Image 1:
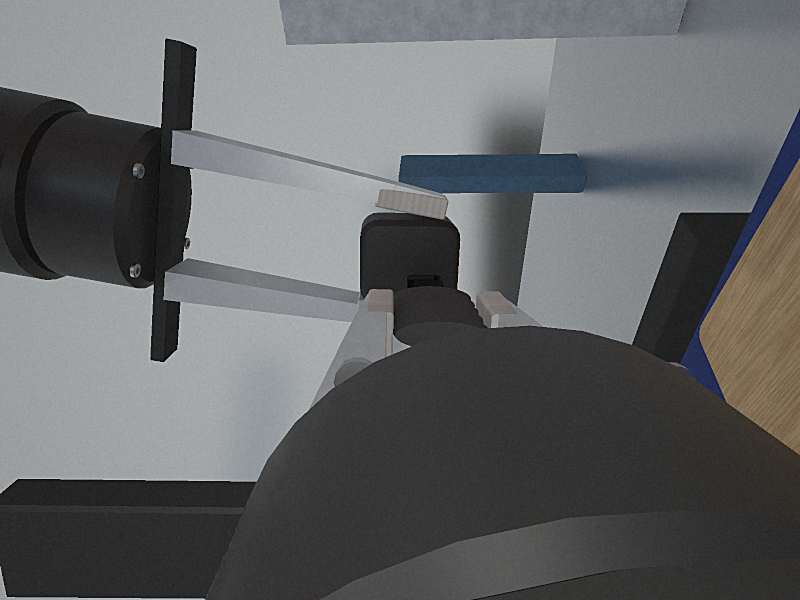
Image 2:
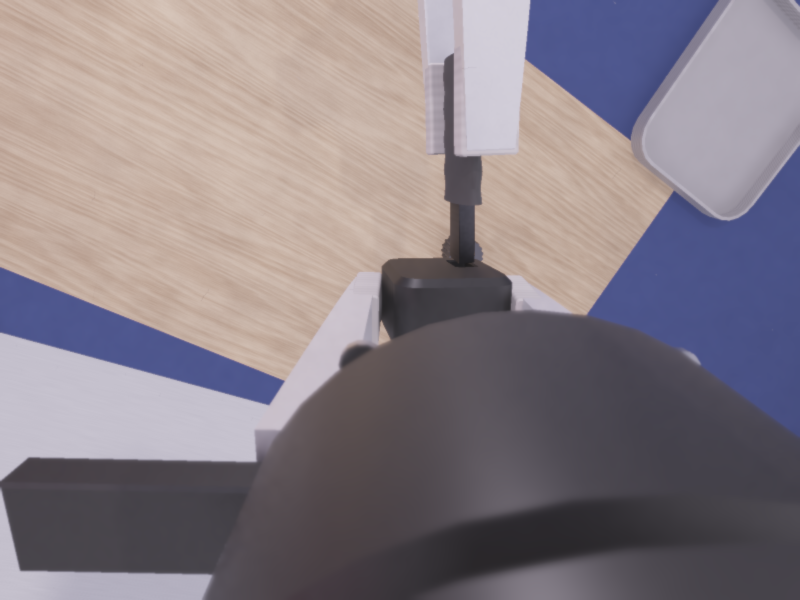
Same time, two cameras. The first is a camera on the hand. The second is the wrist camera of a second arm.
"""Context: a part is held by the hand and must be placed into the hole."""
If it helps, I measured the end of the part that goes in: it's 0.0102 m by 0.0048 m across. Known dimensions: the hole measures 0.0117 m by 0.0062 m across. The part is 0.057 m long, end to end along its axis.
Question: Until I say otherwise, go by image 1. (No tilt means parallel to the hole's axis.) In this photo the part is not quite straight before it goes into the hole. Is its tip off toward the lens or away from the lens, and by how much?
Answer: Away from the lens, 4°

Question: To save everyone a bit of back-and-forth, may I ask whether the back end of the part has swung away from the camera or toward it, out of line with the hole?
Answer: Toward

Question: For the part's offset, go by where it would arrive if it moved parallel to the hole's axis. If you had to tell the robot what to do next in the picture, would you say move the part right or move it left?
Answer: I'd say move it left.

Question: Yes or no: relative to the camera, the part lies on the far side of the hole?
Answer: Yes

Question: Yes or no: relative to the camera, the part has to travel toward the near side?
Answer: Yes
